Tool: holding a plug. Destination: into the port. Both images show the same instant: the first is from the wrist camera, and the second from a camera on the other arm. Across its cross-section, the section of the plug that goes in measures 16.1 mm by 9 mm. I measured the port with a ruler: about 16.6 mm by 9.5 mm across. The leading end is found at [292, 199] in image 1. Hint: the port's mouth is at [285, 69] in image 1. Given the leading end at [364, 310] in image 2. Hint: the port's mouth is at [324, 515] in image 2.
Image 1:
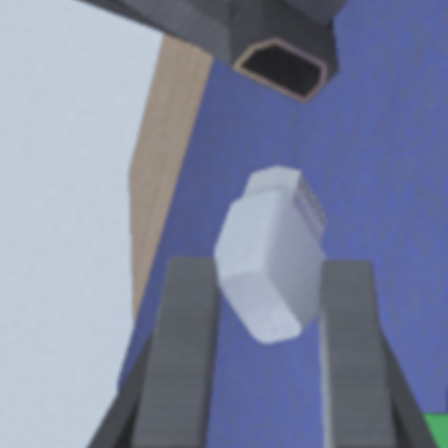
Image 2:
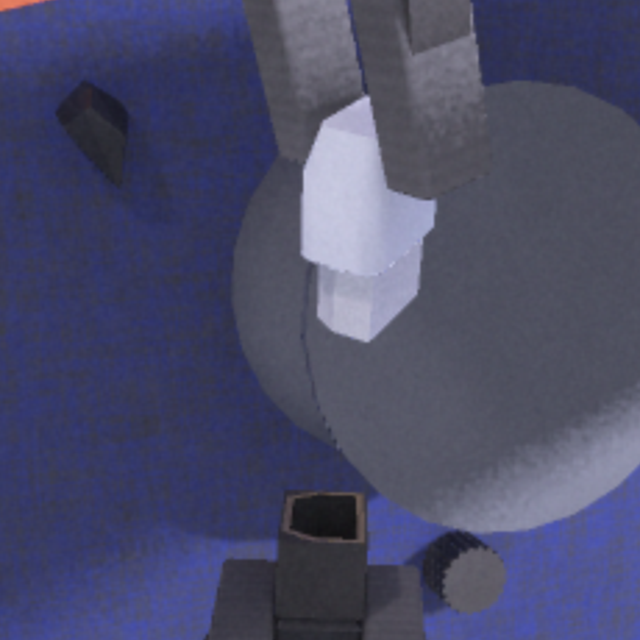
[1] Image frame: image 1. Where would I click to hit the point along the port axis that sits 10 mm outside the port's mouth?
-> [287, 103]
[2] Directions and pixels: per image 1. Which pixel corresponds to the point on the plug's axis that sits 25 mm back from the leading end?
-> [264, 294]
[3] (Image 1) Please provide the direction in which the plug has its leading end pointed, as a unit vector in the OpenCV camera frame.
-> [0.13, -0.58, 0.81]
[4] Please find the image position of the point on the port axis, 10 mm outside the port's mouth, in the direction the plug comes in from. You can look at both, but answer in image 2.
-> [327, 450]
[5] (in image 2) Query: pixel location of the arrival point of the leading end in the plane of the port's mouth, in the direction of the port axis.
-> [352, 508]
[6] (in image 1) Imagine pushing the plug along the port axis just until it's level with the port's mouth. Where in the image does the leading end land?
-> [285, 87]
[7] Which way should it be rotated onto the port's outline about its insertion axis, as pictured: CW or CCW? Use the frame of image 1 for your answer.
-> CCW
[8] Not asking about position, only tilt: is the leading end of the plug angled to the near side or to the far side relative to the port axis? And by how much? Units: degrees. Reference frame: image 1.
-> far side, 11.0 degrees
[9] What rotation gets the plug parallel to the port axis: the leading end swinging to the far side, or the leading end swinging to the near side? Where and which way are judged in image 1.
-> near side
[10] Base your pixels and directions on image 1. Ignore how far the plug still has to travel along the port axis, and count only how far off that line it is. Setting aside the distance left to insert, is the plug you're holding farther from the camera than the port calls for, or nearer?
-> Farther
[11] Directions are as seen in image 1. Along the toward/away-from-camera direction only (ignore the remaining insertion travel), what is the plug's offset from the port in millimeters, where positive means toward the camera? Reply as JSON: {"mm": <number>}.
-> {"mm": -5.2}
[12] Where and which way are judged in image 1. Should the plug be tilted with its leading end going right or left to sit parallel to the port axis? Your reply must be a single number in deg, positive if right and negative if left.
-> -13.2
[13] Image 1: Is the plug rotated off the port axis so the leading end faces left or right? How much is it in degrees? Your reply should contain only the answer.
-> right, 13.2 degrees
